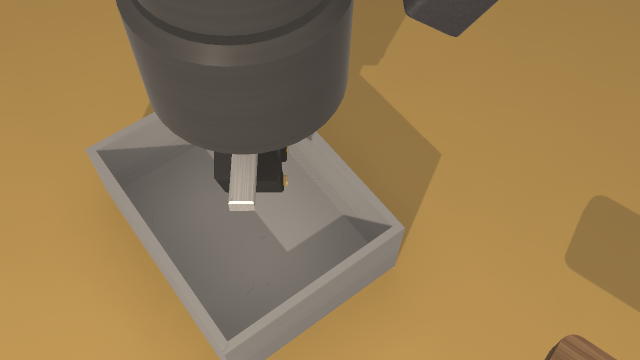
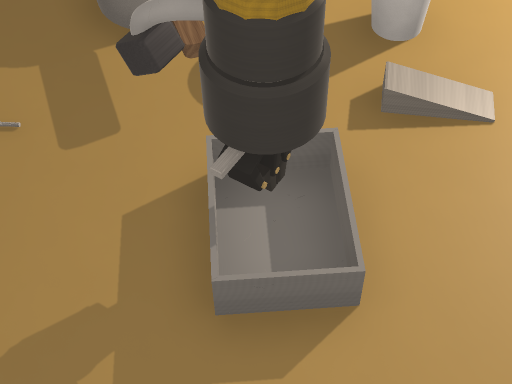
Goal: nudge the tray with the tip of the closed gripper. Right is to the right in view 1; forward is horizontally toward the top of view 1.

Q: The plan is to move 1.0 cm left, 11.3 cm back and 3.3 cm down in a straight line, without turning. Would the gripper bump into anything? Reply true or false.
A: true
